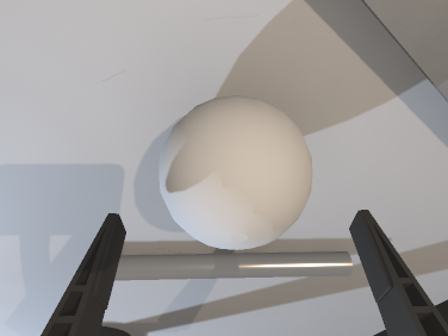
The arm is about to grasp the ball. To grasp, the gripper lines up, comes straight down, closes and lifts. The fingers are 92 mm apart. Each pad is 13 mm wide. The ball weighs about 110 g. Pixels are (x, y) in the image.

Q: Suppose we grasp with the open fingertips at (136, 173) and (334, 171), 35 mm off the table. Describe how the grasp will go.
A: It's held firmly, and lifts cleanly.
